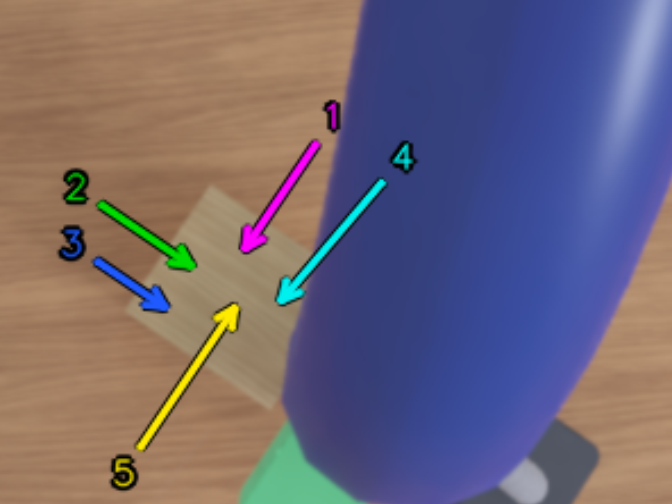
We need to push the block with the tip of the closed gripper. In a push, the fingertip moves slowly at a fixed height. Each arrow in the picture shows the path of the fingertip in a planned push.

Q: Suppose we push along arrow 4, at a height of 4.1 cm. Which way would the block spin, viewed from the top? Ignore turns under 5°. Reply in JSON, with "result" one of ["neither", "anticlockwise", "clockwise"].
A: {"result": "clockwise"}
